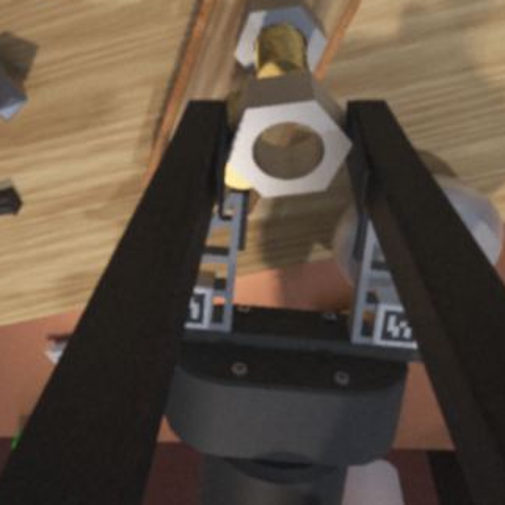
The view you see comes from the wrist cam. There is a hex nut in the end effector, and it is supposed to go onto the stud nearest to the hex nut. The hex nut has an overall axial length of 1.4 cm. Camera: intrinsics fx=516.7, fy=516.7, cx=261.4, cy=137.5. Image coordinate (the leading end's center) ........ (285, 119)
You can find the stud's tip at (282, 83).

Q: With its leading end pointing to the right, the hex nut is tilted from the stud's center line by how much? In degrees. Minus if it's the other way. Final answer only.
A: 0
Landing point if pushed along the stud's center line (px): (283, 83)
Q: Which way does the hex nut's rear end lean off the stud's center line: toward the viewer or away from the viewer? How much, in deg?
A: 0°
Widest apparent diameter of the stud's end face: 52 px
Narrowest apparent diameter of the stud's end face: 45 px
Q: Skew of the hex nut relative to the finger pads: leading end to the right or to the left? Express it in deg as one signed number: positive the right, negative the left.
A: 0
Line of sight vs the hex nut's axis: 34°
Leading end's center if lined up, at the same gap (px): (285, 119)
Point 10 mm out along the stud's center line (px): (284, 102)
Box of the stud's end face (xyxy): [256, 60, 308, 105]
